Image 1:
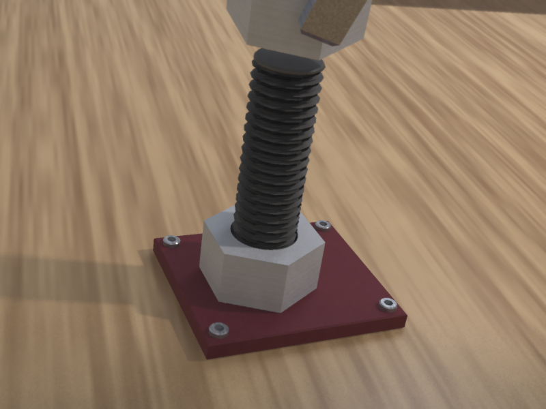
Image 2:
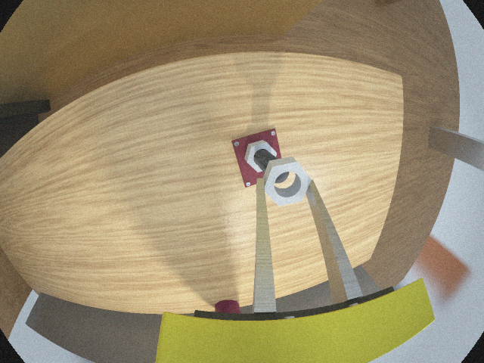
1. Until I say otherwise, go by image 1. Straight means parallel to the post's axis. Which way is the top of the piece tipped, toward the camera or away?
toward
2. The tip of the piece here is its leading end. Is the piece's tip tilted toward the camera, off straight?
No.
